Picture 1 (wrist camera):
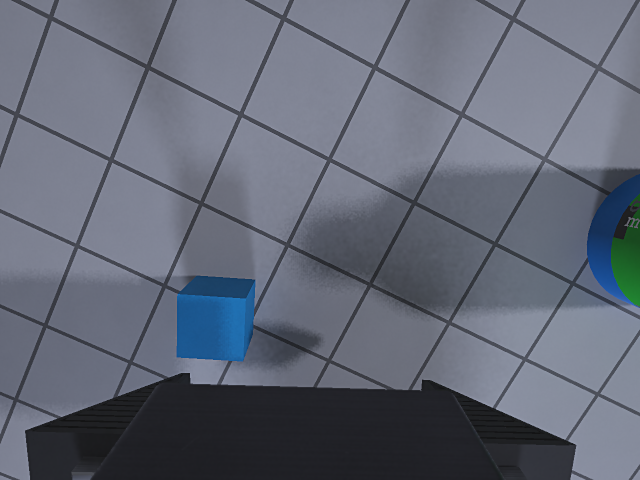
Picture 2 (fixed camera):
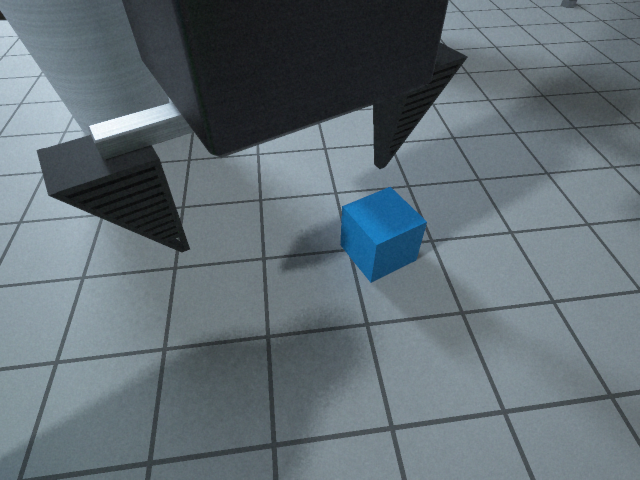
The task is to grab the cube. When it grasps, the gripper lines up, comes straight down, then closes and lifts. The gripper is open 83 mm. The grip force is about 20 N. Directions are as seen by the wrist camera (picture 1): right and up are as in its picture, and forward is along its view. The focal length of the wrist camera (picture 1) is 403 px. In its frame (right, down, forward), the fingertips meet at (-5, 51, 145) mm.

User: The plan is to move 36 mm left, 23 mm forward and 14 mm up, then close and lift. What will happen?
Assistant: It's held firmly, and lifts cleanly.

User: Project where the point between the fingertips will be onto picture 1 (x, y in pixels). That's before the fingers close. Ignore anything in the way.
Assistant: (220, 328)

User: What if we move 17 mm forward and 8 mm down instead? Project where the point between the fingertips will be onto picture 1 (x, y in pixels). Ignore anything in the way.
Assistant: (307, 387)

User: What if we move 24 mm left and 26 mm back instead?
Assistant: (220, 412)

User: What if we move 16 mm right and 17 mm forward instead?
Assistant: (346, 366)

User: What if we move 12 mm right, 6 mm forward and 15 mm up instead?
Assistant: (338, 336)

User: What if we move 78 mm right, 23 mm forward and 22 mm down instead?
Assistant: (497, 414)
